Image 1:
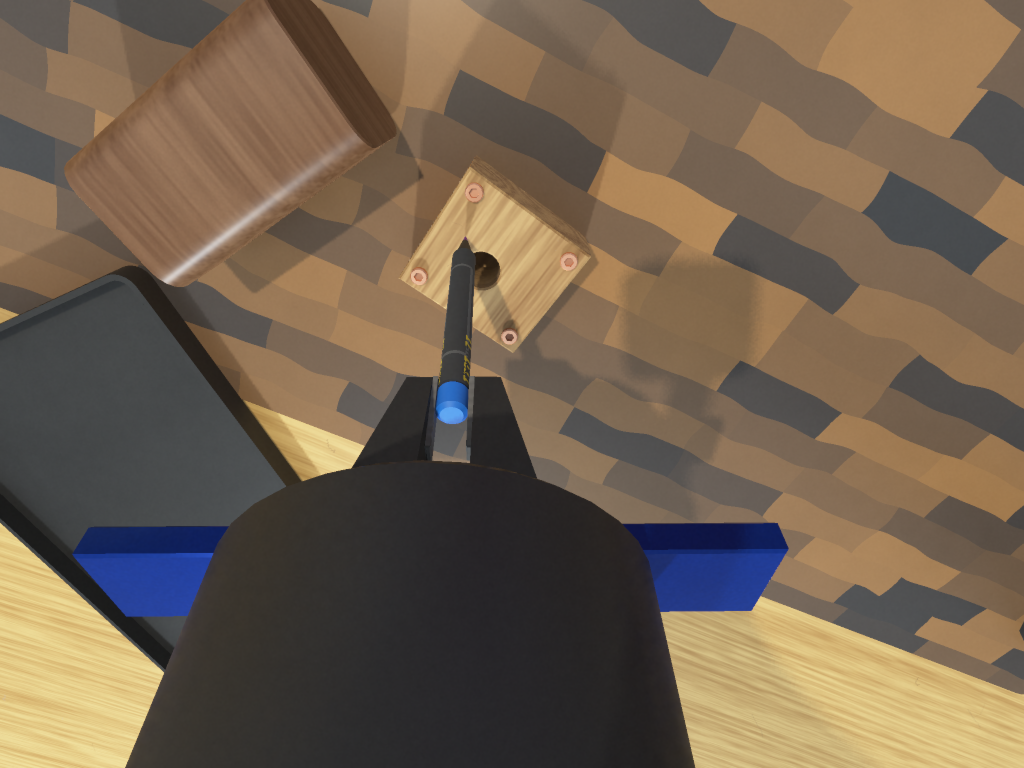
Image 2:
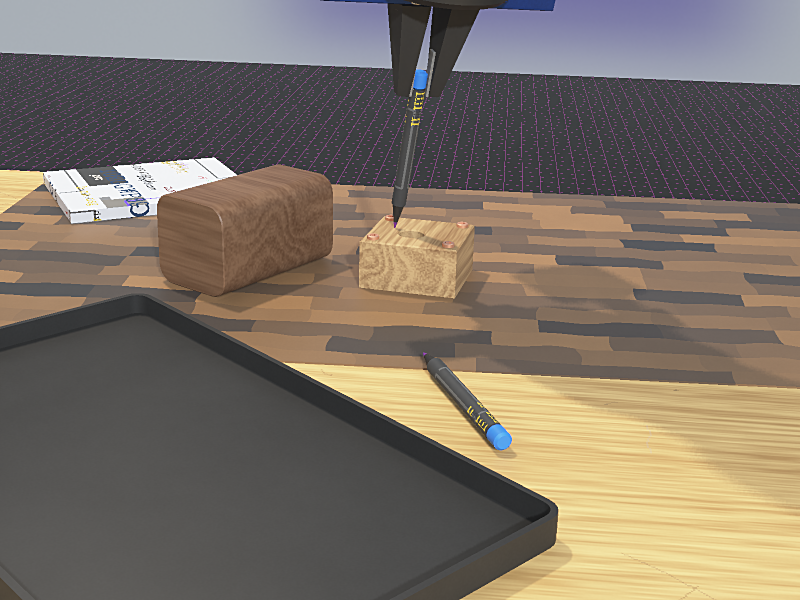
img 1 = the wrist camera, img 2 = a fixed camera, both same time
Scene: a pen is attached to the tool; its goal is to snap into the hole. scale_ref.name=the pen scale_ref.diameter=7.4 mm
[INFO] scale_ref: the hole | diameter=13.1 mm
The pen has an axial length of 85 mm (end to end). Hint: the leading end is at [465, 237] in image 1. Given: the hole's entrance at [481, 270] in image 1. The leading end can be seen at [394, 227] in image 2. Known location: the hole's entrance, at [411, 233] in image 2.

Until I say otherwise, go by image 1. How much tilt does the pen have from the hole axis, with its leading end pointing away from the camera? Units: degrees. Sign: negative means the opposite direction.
-10.3
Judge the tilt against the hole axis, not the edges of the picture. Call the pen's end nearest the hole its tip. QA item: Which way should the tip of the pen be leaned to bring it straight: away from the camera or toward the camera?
The tip should be leaned 10.3° away from the camera.
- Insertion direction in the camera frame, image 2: [-0.02, 0.93, 0.35]
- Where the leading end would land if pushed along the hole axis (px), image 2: [394, 228]
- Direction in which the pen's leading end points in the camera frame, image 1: [-0.01, -0.66, 0.75]
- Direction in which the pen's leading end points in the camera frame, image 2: [-0.15, 0.85, 0.51]
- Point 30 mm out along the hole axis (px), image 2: [413, 176]
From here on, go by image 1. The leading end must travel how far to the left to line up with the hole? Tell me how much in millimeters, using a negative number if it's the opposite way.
-8
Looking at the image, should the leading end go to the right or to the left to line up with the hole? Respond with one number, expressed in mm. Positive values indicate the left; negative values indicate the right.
-8
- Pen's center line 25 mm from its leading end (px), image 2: [401, 184]
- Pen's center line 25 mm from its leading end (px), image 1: [462, 276]
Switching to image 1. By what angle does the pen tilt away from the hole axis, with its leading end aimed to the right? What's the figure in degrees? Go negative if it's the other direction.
-6.6
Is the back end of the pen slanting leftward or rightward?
It slants rightward.
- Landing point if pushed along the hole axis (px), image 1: [465, 237]
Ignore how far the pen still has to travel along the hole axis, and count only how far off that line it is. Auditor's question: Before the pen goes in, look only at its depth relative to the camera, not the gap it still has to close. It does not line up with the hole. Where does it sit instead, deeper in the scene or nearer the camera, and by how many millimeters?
Nearer the camera, 9 mm
